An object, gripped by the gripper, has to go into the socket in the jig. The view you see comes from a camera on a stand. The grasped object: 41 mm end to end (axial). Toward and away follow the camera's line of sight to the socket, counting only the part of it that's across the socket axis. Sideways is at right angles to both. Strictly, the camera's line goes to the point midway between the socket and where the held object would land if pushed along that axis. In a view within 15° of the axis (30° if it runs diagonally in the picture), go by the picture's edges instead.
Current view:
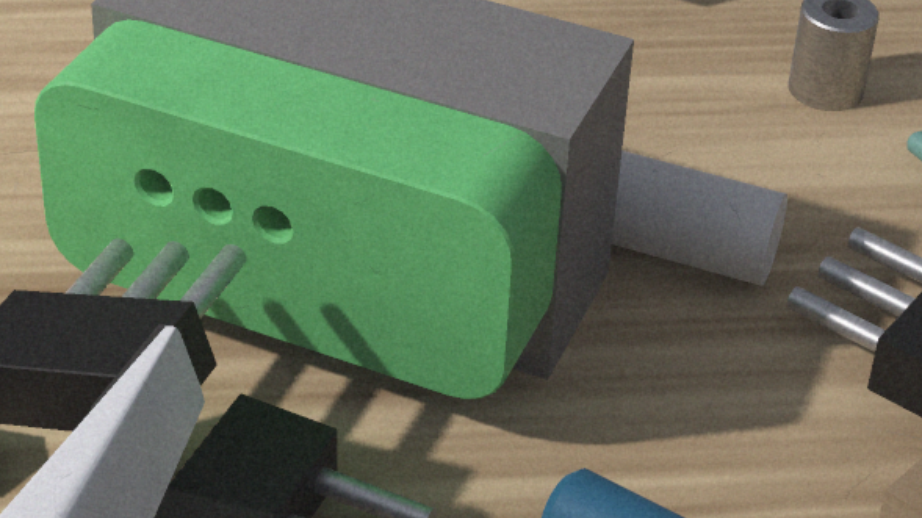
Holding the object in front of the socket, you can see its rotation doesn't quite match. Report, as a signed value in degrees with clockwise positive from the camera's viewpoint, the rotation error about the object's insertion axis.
-17 degrees

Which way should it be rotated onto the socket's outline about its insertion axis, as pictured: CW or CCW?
CW

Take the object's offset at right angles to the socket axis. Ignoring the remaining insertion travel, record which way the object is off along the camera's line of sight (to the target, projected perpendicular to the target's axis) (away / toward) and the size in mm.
Away, 4.3 mm
